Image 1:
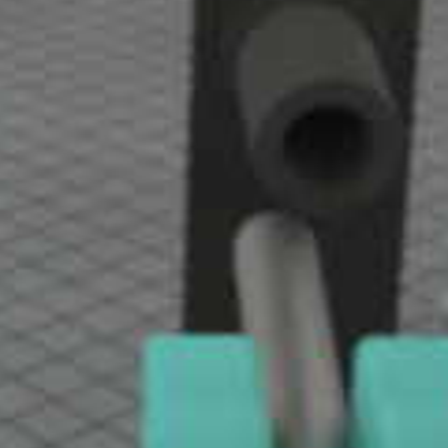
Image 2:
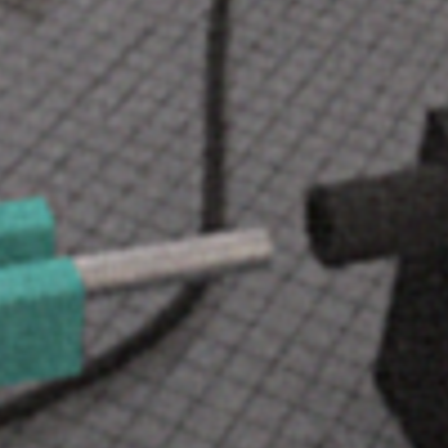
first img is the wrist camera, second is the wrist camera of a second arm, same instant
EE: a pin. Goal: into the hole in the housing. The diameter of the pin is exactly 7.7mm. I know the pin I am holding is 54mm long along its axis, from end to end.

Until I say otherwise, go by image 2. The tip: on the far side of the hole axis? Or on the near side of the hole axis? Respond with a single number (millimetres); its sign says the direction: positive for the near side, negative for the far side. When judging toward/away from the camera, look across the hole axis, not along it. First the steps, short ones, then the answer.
Image 2: tip at (263, 247), hole at (320, 228)
Image 1: tip at (274, 248), hole at (328, 149)
Let g be the gap along the axis, d the offset away from image 2's camera, and s the offset downward in image 2
s ≈ 1.7 mm
In image 2 it looks 10.5 mm out along the axis: 0.92 g + 0.39 d = 10.5
In image 1 it looks -7.5 mm across the axis (right is positive): -0.9 d + 0.43 s = -7.5
Solving: g = 7.5 mm, d = 9.1 mm
Answer: -9.1

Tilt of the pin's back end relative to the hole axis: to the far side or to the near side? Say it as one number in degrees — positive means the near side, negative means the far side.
-1

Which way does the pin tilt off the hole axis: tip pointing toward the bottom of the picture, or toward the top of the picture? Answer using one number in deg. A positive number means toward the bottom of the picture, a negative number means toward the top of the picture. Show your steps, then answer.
Tip at (263, 247)
30 mm back along its center line: (103, 275)
If it were straight, that would be at (103, 276)
The difference has a component of 0.8 px toward the top of the picture
At about 5.77 px/mm, that's 0.8 / 5.77 = 0.1 mm
Its back end leans asin(0.1 / 30) = 0° that way
Answer: 0
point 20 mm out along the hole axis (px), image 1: (350, 229)
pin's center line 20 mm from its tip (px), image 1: (288, 342)
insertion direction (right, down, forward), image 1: [0.02, -0.33, 0.94]
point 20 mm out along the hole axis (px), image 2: (213, 247)
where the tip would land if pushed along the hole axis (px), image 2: (302, 240)
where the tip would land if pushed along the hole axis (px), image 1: (269, 217)
